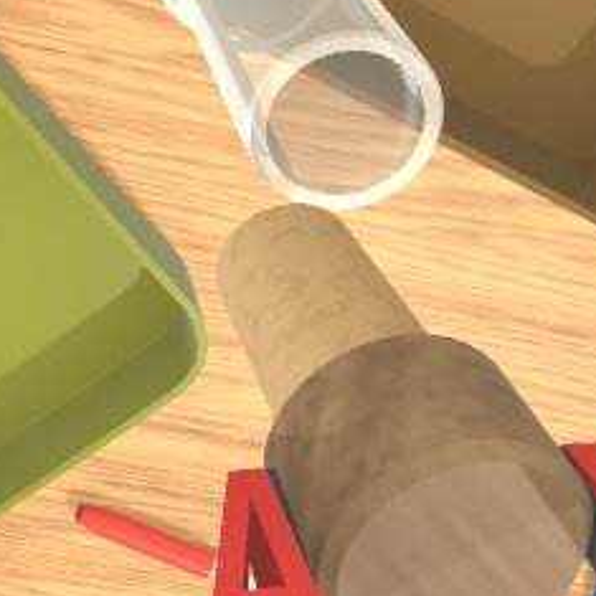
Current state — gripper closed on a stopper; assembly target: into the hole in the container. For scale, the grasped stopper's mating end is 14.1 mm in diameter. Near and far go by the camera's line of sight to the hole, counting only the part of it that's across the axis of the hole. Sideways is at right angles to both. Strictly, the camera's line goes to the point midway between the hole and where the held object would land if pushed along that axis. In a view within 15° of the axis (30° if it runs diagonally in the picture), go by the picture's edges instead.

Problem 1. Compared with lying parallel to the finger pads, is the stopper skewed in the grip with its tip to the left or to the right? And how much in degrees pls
6 degrees left

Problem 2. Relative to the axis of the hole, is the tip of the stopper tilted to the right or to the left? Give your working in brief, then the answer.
Tip at (284, 265)
30 mm back along its center line: (421, 496)
If it were straight, that would be at (381, 492)
The difference has a component of 33.5 px to the right
At about 14.15 px/mm, that's 33.5 / 14.15 = 2.4 mm
Its back end leans asin(2.4 / 30) = 5° that way, so its tip points to the left
Answer: left

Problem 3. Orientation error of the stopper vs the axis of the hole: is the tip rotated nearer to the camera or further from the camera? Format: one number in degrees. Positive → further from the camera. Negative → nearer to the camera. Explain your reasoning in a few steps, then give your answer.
If it were straight, the stopper would be seen about 35° from end-on
It's seen about 39° from end-on
Its back end leans 39 - 35 = 4° further from the camera, so its tip points nearer to the camera
Answer: -4

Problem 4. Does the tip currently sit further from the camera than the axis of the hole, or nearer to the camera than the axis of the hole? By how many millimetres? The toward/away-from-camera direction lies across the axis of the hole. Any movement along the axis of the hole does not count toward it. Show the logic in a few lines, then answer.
Tip at (284, 265), hole at (345, 124)
Gap along the axis ≈ 7.1 mm
Pushed straight in, it lands at (267, 224)
Its miss has a component of 56.9 px further from the camera
Scale that way ≈ 9.23 px/mm
Offset = 56.9 / 9.23 = 6.2 mm
Answer: 6.2 mm further

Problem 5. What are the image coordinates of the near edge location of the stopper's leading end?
(257, 213)

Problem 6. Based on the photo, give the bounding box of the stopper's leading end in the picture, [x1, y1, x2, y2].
[215, 203, 353, 324]

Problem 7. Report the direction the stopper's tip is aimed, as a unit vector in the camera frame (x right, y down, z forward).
[-0.16, -0.41, 0.90]

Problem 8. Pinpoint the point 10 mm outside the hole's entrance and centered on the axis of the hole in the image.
(376, 176)

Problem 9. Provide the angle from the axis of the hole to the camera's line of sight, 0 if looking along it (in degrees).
31

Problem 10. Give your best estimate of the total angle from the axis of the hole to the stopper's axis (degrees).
6
